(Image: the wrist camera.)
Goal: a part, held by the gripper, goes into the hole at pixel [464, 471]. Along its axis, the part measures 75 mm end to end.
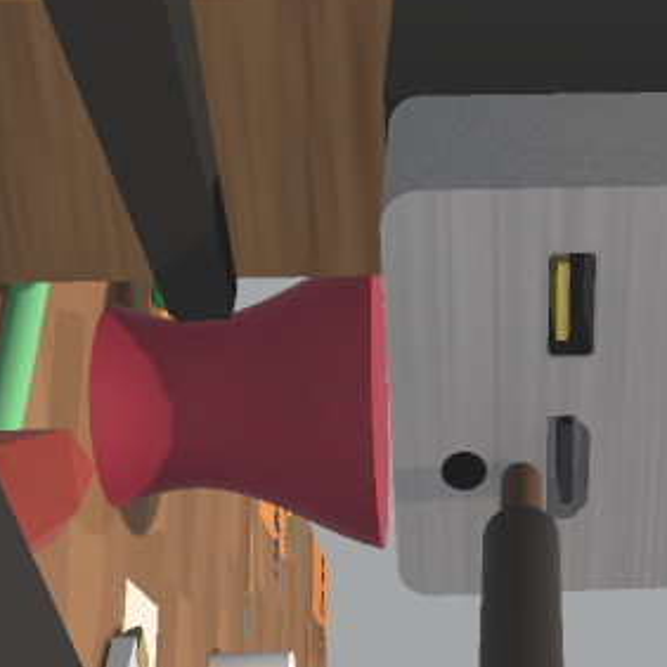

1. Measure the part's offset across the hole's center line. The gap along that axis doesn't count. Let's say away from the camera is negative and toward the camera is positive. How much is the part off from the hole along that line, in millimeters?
-1.5 mm
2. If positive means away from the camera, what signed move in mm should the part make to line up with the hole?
-1.5 mm
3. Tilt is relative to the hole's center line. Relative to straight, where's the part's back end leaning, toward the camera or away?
It's leaning toward the camera.
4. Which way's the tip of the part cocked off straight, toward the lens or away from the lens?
Away
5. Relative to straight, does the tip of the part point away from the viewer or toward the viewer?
away
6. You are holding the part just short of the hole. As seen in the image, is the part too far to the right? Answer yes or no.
Yes
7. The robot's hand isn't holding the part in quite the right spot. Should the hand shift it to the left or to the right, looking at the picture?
It should shift it to the left.
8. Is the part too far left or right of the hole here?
right
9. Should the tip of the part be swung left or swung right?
It should be swung left.
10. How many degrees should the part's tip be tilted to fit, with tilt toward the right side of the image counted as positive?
-3°
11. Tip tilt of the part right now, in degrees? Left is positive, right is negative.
-3°
